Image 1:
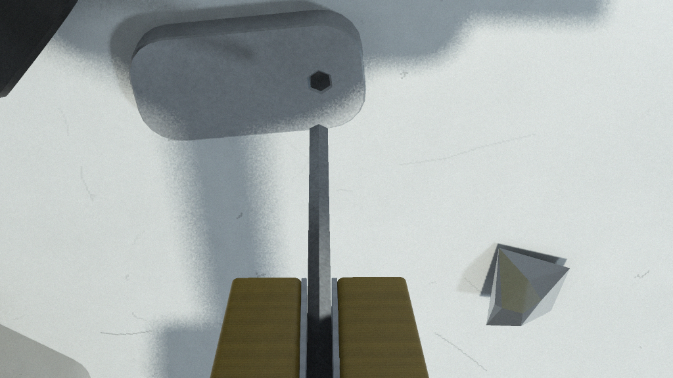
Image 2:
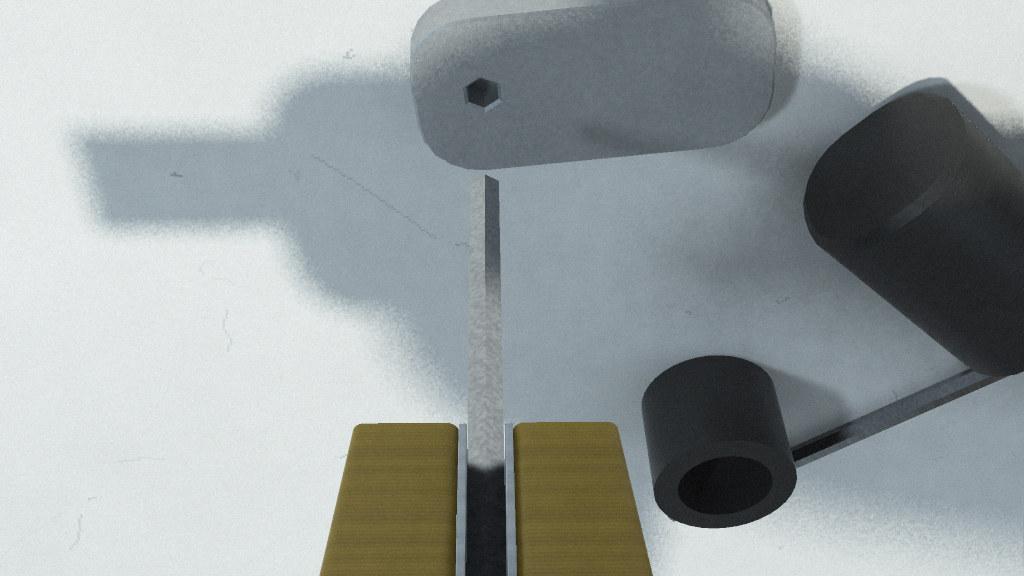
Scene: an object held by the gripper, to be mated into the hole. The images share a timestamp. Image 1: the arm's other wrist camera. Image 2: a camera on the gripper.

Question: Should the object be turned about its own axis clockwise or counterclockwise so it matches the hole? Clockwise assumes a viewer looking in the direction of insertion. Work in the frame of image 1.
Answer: counterclockwise
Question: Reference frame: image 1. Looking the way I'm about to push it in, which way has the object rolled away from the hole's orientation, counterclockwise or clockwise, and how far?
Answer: Clockwise, 6°.
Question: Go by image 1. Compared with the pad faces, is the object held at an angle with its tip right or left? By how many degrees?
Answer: 0°
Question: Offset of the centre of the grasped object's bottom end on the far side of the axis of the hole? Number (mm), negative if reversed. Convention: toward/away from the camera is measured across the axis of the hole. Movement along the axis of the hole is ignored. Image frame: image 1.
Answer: 0.0
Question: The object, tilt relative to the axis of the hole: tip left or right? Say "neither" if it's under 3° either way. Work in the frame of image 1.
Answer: neither
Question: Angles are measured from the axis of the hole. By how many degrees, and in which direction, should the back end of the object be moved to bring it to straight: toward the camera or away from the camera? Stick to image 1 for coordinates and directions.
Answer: 4°, toward the camera
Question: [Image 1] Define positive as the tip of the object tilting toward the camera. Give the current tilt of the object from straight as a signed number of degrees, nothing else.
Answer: 4
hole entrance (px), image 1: (319, 82)
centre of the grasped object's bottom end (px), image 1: (318, 131)
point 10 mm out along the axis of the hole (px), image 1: (319, 106)
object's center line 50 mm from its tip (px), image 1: (319, 339)
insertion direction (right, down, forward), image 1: [-0.01, -0.58, 0.81]
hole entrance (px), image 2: (482, 94)
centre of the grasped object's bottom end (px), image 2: (484, 186)
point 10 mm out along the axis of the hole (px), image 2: (483, 139)
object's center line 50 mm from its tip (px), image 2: (486, 501)
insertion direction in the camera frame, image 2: [-0.03, -0.68, 0.73]
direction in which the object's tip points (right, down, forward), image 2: [-0.02, -0.63, 0.77]
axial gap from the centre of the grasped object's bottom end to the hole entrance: 19.8 mm
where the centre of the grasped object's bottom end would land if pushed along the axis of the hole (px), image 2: (482, 94)
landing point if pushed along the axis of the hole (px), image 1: (319, 82)
